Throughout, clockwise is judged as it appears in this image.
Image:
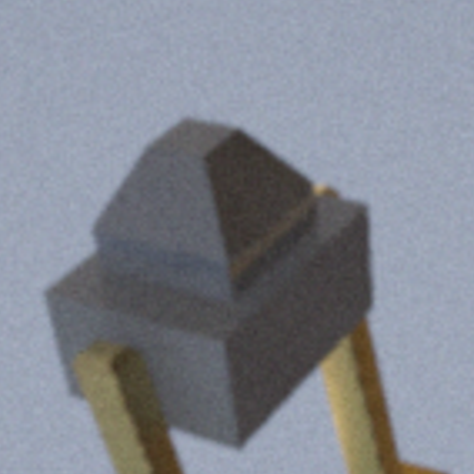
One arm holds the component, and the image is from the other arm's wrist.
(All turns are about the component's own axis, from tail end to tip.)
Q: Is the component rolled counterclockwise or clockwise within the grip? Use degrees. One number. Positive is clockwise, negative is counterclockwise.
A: -6
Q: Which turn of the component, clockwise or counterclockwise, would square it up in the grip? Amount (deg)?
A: Clockwise, 6°
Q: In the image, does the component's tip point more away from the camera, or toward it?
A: Toward
